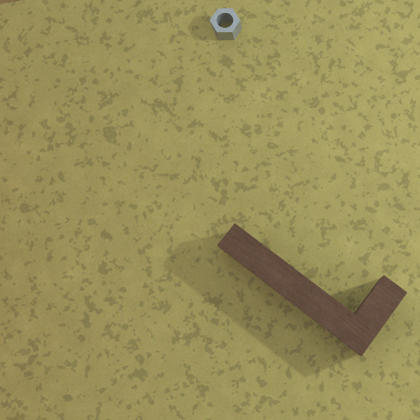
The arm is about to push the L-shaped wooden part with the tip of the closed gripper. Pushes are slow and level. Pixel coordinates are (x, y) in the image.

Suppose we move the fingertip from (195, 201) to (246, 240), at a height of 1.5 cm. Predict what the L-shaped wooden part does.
It slides along with almost no turn.
